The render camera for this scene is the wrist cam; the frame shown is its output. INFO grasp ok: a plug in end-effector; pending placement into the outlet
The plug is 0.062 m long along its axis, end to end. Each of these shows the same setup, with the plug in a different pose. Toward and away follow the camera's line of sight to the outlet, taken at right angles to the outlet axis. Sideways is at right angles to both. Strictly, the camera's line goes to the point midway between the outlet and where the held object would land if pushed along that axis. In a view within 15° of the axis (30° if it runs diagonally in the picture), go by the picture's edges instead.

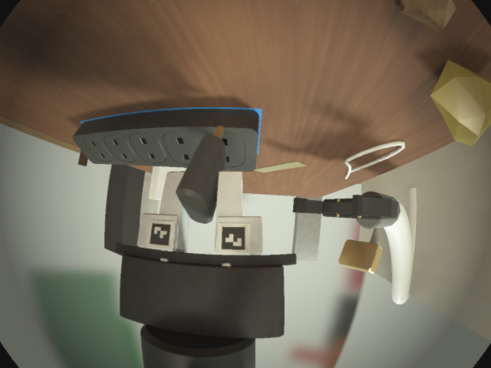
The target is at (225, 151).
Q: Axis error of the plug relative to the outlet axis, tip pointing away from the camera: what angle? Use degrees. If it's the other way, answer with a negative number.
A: 0
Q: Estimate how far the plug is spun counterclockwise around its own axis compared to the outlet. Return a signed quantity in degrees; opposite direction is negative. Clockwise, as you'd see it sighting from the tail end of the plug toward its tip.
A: 0
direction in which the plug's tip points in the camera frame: [0.20, -0.81, 0.55]

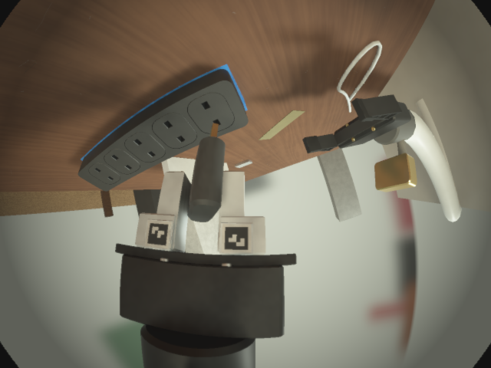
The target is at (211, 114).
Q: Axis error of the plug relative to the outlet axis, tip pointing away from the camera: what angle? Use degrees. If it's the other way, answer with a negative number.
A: -5
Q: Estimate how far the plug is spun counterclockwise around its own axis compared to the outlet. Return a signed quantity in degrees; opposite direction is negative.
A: -39
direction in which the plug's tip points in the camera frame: [0.00, -0.89, 0.45]

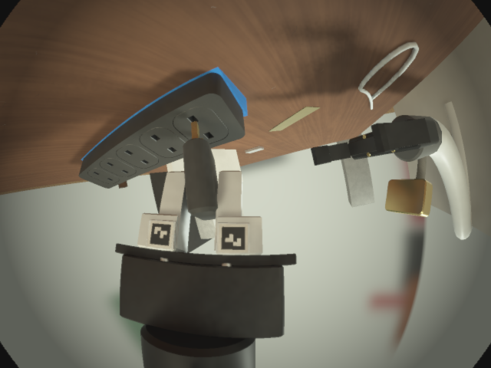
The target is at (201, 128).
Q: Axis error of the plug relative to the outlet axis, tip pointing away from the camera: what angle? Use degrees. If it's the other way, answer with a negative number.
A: -4
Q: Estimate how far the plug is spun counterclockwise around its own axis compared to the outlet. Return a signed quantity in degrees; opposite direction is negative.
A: -21
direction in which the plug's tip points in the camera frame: [-0.19, -0.94, 0.28]

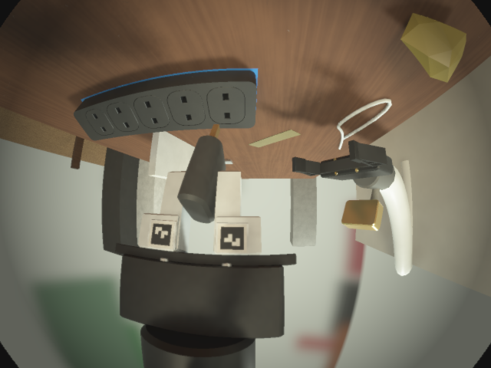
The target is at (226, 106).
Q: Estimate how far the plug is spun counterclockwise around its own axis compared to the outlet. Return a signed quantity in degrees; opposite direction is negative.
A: 0
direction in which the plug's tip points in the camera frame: [0.14, -0.86, 0.50]

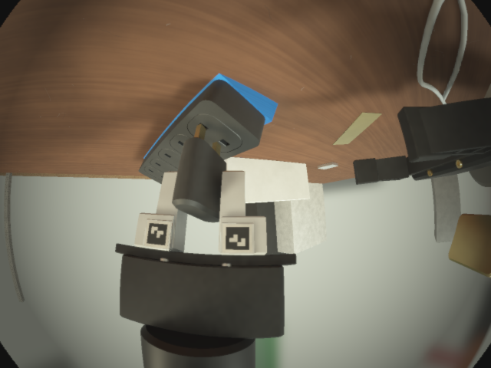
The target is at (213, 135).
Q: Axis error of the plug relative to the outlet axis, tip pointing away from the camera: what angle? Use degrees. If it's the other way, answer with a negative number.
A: 7
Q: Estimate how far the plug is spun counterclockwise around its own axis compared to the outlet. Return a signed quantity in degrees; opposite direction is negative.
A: -22
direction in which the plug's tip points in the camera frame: [0.00, -0.89, 0.45]
